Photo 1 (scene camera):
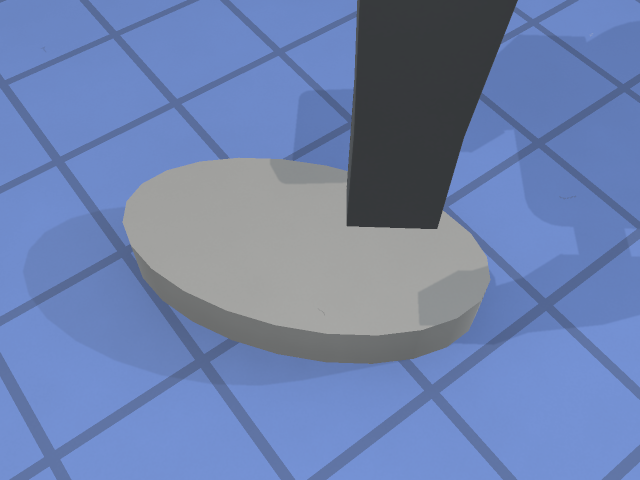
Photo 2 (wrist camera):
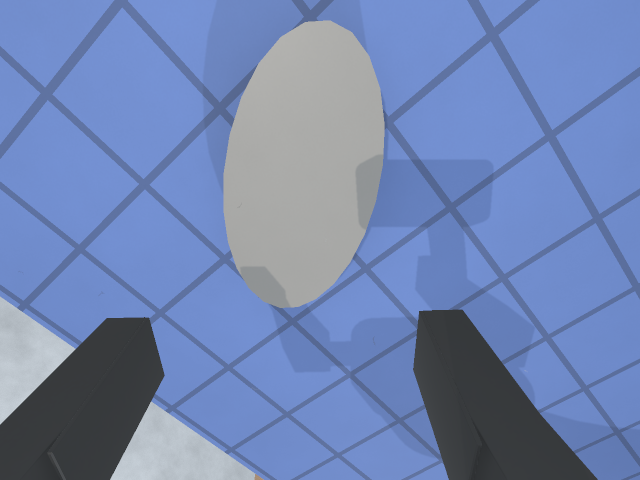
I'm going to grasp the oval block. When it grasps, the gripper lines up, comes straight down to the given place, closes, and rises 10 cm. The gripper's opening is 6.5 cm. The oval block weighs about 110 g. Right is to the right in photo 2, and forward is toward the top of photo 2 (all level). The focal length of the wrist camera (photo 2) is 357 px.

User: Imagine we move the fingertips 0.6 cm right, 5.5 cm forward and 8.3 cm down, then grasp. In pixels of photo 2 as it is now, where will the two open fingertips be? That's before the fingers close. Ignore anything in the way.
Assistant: (232, 97) and (394, 93)

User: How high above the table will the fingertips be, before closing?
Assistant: 0.7 cm

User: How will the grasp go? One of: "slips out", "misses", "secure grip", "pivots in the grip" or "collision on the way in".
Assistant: secure grip
